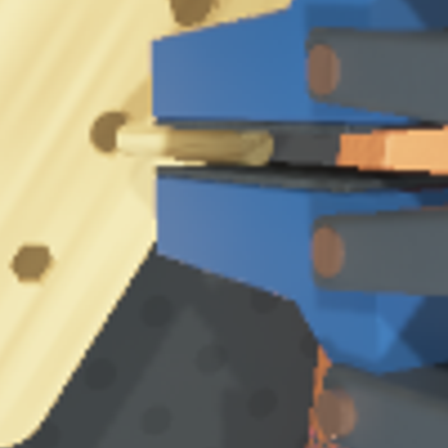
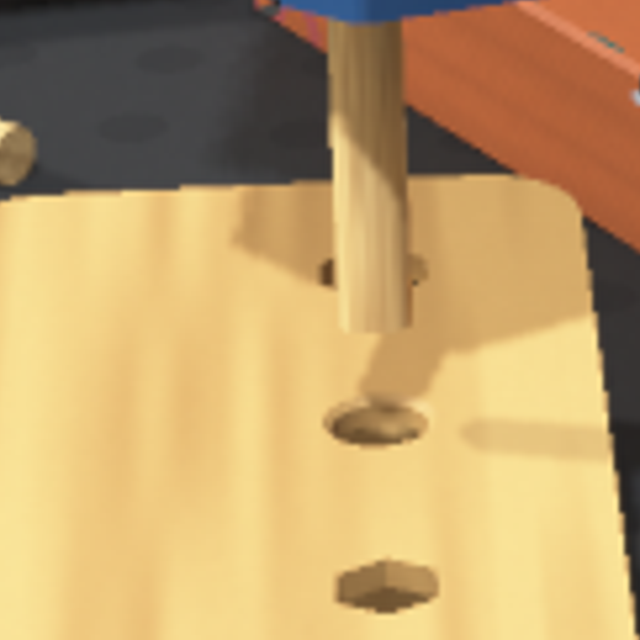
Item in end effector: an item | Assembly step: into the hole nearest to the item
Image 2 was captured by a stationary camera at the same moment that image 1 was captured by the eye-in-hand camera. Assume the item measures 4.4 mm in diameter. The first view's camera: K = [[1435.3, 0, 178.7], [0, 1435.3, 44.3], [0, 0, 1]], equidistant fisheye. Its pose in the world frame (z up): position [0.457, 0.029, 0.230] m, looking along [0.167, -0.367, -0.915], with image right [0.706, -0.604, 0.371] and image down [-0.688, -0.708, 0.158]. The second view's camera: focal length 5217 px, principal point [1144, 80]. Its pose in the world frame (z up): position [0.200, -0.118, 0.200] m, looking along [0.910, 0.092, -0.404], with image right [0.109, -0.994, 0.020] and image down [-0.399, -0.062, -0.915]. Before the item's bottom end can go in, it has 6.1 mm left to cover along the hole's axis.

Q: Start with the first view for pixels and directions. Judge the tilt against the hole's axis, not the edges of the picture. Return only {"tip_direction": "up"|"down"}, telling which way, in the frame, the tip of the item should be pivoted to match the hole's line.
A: {"tip_direction": "up"}
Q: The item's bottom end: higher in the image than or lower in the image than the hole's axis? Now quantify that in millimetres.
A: higher, 0.5 mm
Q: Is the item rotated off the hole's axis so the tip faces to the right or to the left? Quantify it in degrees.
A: left, 8°
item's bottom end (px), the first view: [131, 139]
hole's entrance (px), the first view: [113, 133]
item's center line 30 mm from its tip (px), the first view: [254, 145]
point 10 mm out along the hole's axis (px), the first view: [139, 150]
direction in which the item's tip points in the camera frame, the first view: [-0.49, 0.04, 0.87]
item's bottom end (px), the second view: [375, 325]
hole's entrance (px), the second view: [379, 419]
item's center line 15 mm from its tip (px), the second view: [367, 80]
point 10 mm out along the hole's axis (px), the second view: [373, 271]
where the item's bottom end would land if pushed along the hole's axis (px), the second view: [379, 415]
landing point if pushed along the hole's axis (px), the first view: [115, 129]
